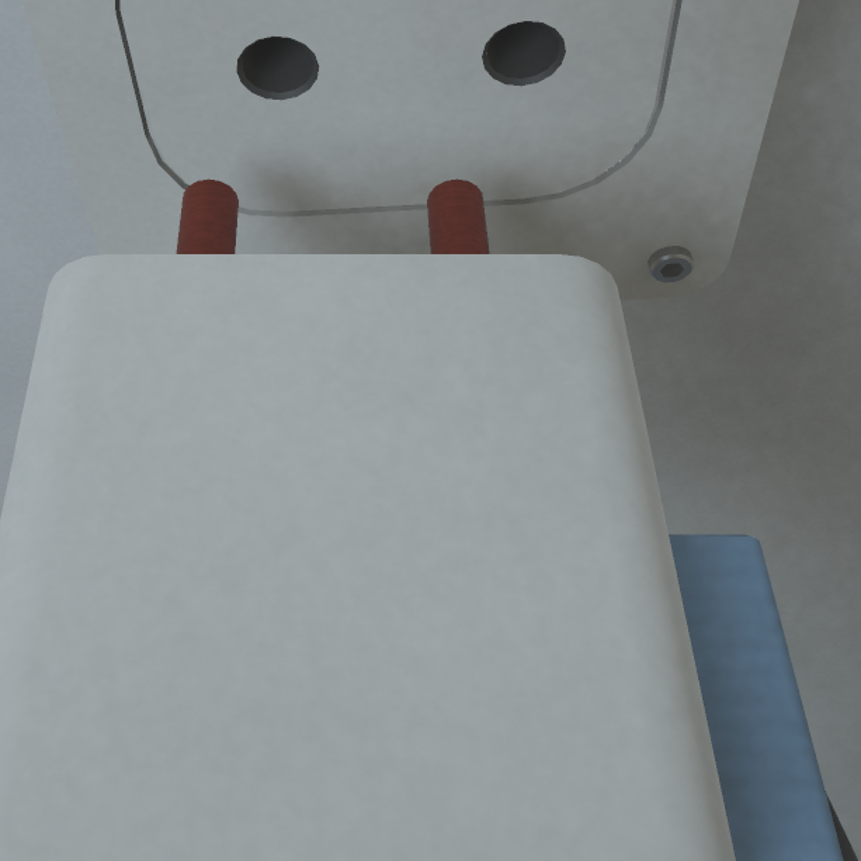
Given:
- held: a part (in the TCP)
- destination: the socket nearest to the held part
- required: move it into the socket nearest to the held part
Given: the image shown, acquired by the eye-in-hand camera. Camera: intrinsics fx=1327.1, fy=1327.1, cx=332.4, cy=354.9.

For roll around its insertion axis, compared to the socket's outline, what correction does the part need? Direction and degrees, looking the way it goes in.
Counterclockwise 4°
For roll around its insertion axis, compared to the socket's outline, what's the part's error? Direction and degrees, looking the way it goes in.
Clockwise 4°
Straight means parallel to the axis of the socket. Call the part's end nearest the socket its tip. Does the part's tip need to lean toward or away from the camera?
It needs to lean toward the camera.
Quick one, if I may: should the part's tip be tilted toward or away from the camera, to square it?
Toward
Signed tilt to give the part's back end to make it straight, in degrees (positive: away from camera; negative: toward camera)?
+6°
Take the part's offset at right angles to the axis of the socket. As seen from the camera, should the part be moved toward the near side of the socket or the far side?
near
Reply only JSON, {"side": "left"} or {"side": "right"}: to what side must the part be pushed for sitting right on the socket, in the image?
{"side": "right"}
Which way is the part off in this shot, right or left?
It's off to the left.
